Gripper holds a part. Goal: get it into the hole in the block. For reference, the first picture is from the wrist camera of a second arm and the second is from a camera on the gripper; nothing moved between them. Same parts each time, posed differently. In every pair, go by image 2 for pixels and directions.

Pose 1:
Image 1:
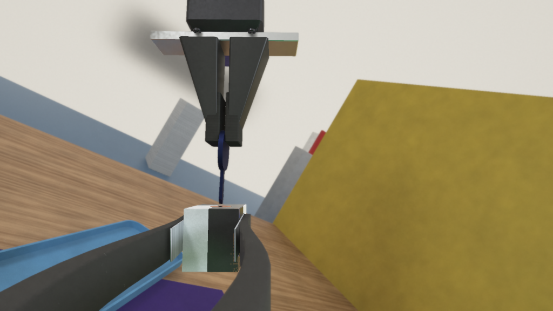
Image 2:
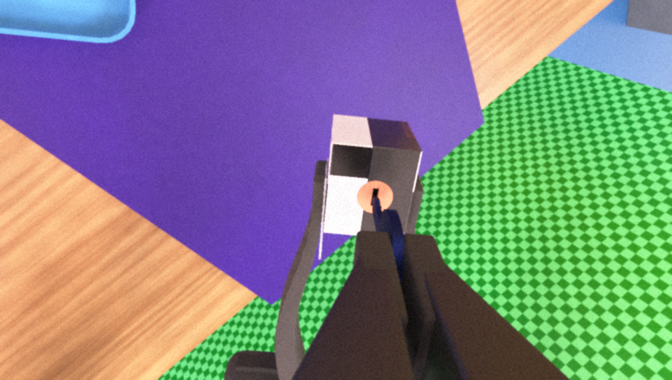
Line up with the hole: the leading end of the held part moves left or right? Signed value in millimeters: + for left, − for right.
0.0
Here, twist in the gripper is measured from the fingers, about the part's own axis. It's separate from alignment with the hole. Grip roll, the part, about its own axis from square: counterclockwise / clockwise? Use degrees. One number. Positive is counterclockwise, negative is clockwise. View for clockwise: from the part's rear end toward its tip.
0
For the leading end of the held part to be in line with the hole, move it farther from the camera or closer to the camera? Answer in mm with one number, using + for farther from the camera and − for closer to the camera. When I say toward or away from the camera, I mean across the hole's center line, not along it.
0.0
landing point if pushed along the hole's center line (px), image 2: (374, 197)

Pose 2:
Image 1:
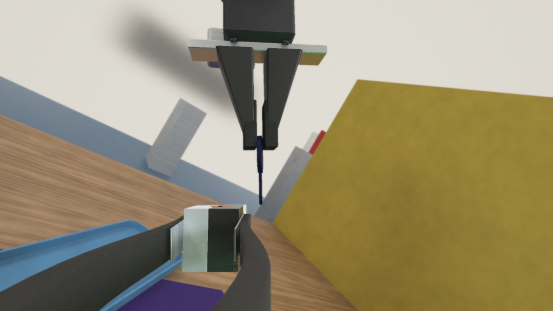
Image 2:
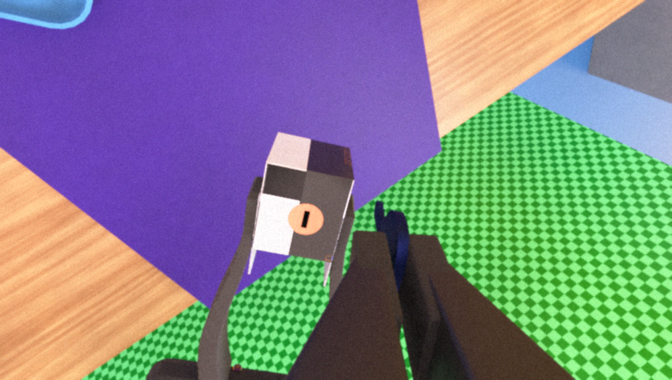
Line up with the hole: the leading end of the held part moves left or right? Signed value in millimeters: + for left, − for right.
26.6
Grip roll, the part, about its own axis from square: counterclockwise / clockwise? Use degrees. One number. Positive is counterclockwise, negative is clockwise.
-8
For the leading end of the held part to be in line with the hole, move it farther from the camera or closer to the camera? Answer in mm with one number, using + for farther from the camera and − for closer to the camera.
5.2
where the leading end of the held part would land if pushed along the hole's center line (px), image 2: (378, 202)

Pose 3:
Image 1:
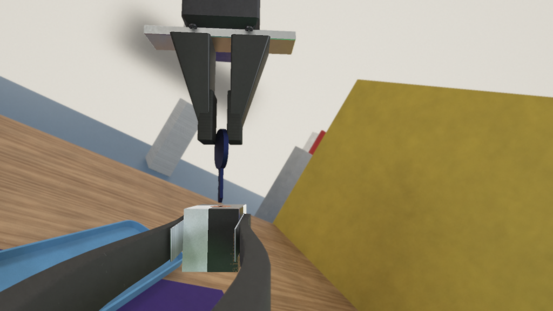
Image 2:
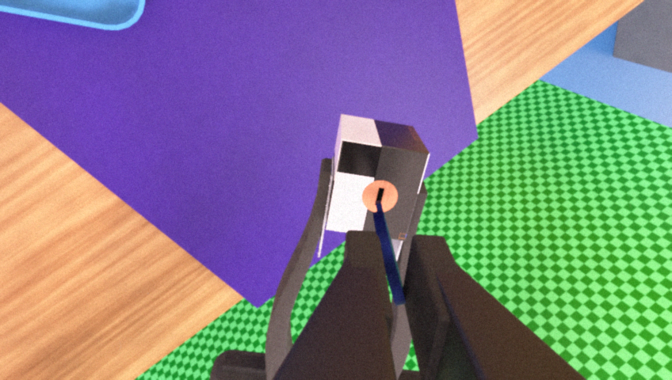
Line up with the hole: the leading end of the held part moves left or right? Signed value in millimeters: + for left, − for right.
-0.9
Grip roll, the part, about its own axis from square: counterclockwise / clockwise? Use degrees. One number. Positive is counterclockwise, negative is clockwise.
20
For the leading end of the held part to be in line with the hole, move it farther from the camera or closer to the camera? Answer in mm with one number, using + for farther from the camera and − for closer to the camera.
-1.2
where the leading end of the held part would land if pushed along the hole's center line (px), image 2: (377, 200)

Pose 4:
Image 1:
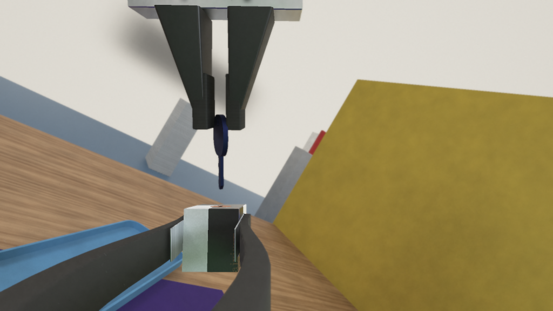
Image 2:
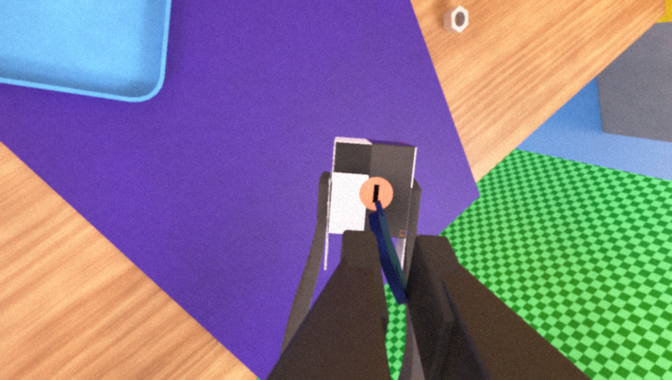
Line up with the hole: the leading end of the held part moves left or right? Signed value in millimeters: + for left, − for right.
-0.1
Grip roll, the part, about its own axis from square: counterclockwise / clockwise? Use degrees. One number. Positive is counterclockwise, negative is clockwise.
26
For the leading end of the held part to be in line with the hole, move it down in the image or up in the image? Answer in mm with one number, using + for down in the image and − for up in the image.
-1.4
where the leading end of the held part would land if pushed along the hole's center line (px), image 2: (375, 197)
